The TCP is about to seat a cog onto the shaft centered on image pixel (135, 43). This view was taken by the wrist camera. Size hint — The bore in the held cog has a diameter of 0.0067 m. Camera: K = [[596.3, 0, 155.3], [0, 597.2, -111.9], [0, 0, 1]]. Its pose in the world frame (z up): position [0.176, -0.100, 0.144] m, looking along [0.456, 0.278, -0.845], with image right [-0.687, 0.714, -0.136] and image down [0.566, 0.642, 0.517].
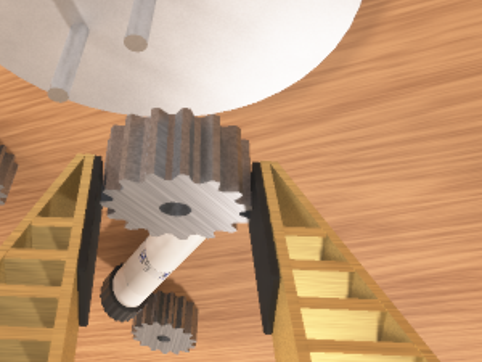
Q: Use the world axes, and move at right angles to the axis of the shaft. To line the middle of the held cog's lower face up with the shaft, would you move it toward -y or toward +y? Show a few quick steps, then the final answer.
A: Move to the right ≈ -14.4 mm, along [-0.61, 0.80, 0.00]
Move away from the viewer ≈ 1.4 mm, along [0.80, 0.61, 0.00]
y: -14.4 × 0.8 + 1.4 × 0.61 = -10.7 mm
=> -y

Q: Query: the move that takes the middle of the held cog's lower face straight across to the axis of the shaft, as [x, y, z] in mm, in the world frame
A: [9.8, -10.6, 0.0]

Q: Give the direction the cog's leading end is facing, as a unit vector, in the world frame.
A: [-0.06, -0.15, -0.99]

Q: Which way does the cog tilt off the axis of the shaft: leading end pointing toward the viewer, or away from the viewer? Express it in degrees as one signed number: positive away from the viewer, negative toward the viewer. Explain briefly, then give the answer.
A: If it were straight, the cog would be seen about 55° from end-on
It's seen about 63° from end-on
Its tail end leans 63 - 55 = 8° away from the viewer, so its leading end points toward the viewer
=> -8

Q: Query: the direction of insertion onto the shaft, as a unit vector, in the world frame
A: [0.00, 0.00, -1.00]

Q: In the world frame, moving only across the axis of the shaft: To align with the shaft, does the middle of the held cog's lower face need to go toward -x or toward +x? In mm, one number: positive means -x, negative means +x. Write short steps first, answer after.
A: Move to the right ≈ -14.4 mm, along [-0.61, 0.80, 0.00]
Move away from the viewer ≈ 1.4 mm, along [0.80, 0.61, 0.00]
x: -14.4 × -0.61 + 1.4 × 0.8 = 9.9 mm
=> -9.9
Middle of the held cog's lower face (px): (178,145)
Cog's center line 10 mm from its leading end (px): (176,191)
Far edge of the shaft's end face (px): (134,51)
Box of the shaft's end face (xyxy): [123, 34, 147, 52]
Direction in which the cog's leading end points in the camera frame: [0.07, -0.64, 0.76]
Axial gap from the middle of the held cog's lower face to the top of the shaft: 28.5 mm
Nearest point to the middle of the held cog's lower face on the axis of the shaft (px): (114,136)
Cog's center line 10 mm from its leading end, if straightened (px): (173,187)
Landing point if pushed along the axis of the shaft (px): (189,49)
